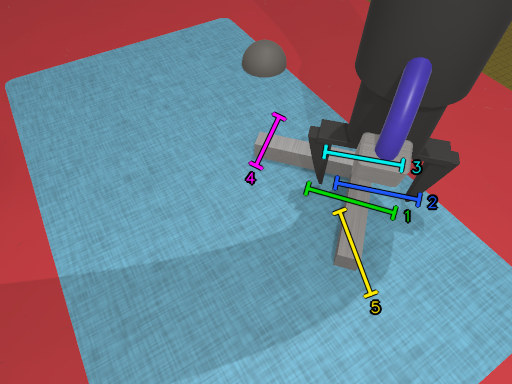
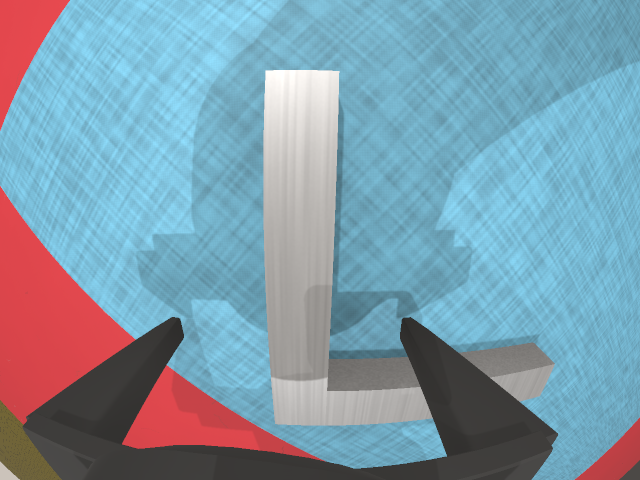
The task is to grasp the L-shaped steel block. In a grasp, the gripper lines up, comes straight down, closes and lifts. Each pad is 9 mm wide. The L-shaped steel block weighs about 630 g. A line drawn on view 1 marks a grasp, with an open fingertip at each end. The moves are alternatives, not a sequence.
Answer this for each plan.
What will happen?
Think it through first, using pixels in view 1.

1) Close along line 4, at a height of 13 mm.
Open fingertips: [256, 165] and [279, 116]
Way in: clear.
The fingers overlap it by 6 mm from their tips.
Width at the pads: 18 mm
Once gripped, the pads press on it head-on.
Weight: about 630 g
Center of mass: [330, 180], 78 mm horizontally from the middle of where it's gripped
That's more twist than the pads can resist.
Answer: It swings in the fingers, since they grip too far from its center of mass.

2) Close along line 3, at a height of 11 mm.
Open fingertips: [325, 151] and [402, 165]
Way in: a finger hits the L-shaped steel block at [324, 148].
Answer: A finger hits the L-shaped steel block on the way in.

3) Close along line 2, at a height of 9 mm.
Open fingertips: [336, 182] and [418, 199]
Way in: clear.
The fingers overlap it by 10 mm from their tips.
Width at the pads: 18 mm
Once gripped, the pads press on it head-on.
Weight: about 630 g
Center of mass: [330, 180], 28 mm horizontally from the middle of where it's gripped
The pads can hold that.
Answer: It's held firmly, and lifts cleanly.
